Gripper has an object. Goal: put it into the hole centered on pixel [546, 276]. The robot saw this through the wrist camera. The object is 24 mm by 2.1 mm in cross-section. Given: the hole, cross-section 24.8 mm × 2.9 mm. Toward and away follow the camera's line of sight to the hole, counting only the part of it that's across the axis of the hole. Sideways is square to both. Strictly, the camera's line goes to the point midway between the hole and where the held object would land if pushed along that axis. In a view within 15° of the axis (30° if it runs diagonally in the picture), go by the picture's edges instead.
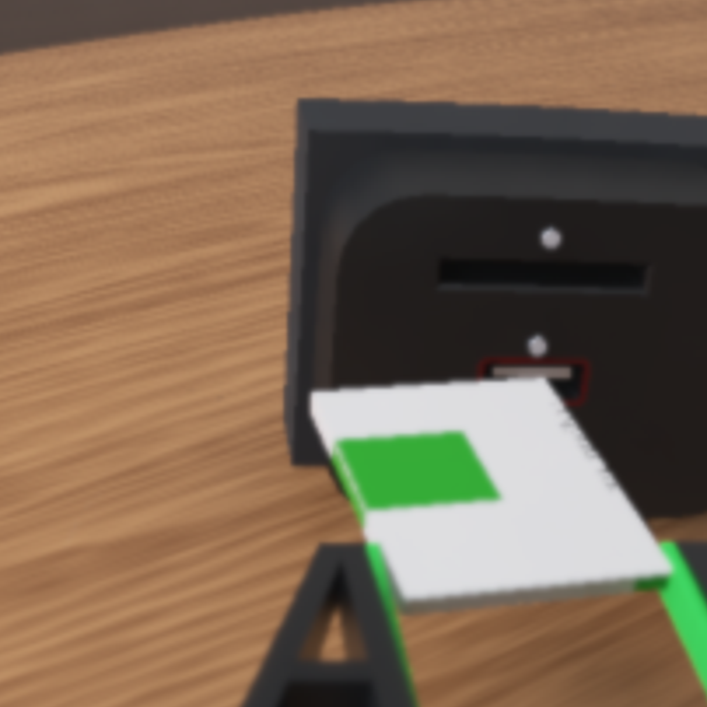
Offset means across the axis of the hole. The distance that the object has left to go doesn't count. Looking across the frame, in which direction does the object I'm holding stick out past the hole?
To the left.

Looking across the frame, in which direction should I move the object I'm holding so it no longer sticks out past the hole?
To the right.

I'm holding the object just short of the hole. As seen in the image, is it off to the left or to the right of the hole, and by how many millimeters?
To the left, 17 mm

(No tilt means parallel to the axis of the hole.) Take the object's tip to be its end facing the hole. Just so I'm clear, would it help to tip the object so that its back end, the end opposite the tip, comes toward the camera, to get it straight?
Yes

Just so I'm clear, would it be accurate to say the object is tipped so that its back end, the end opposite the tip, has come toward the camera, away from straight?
No

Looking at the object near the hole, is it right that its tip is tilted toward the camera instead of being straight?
Yes

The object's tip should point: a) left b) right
b

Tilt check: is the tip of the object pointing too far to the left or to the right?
left
